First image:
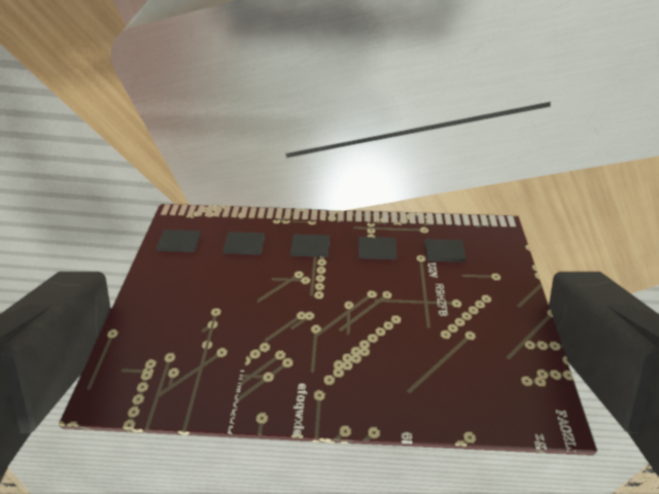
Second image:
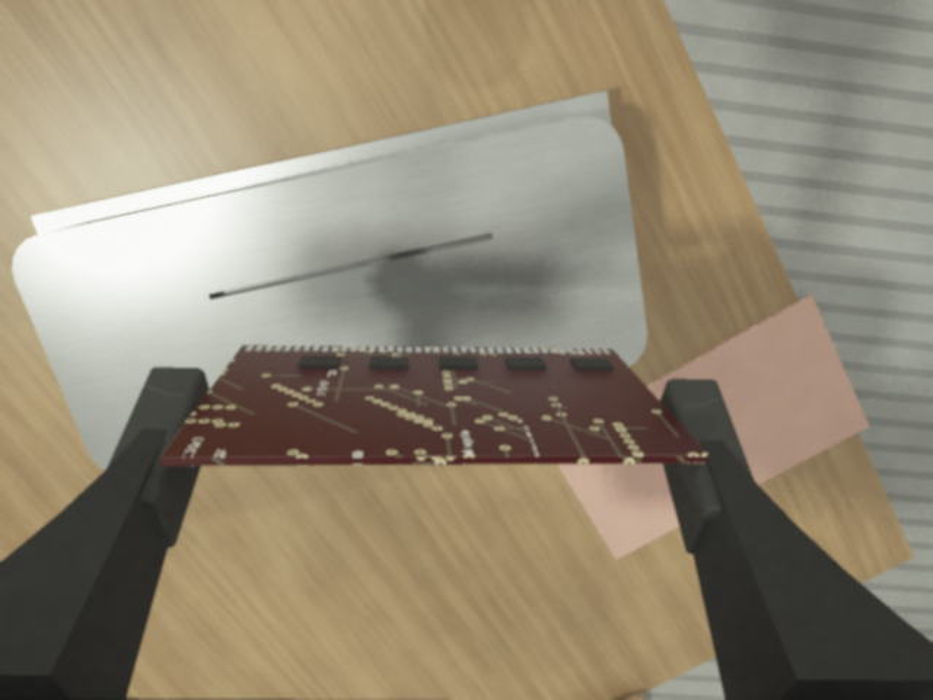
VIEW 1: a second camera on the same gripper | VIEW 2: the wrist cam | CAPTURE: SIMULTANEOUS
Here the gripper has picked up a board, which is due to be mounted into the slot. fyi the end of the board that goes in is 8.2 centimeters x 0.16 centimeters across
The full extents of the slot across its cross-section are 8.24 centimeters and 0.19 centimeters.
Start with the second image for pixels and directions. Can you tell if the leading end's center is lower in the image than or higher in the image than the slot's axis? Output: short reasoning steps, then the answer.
Leading end at (431, 350), slot at (350, 266)
Gap along the axis ≈ 49.3 mm
Pushed straight in, it lands at (430, 296)
Its miss has a component of 30.8 px toward the bottom of the picture
Scale that way ≈ 3.43 px/mm
Offset = 30.8 / 3.43 = 9.0 mm
Answer: Lower
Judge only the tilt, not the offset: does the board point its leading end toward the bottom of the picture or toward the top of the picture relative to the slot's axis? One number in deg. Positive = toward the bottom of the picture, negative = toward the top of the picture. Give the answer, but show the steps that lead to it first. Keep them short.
Leading end at (431, 350)
50 mm back along its center line: (442, 449)
If it were straight, that would be at (434, 451)
The difference has a component of 1.9 px toward the top of the picture
At about 5.83 px/mm, that's 1.9 / 5.83 = 0.3 mm
Its tail end leans asin(0.3 / 50) = 0° that way
Answer: 0
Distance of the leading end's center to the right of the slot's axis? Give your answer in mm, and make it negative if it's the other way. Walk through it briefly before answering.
Leading end at (431, 350), slot at (350, 266)
Gap along the axis ≈ 49.3 mm
Pushed straight in, it lands at (430, 296)
Its miss has a component of 78.5 px to the right
Scale that way ≈ 3.51 px/mm
Offset = 78.5 / 3.51 = 22.4 mm
Answer: 22.4
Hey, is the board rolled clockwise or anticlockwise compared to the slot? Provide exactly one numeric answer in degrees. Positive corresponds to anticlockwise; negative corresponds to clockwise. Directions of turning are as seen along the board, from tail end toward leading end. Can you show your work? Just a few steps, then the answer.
Across its leading end, its midline runs from (251, 348) to (603, 351)
Matched to the slot, that would run from (259, 388) to (602, 311)
So it's rolled about 14° clockwise
Answer: -14
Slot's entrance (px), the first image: (411, 131)
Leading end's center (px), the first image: (336, 211)
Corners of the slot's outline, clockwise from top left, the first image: (289, 152), (545, 102), (545, 108), (291, 157)
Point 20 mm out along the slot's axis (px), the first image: (418, 168)
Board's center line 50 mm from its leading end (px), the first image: (324, 416)
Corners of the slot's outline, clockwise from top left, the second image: (213, 292), (486, 233), (487, 240), (215, 299)
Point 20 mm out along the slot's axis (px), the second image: (342, 282)
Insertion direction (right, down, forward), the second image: [-0.06, -0.31, 0.95]
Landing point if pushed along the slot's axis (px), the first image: (339, 106)
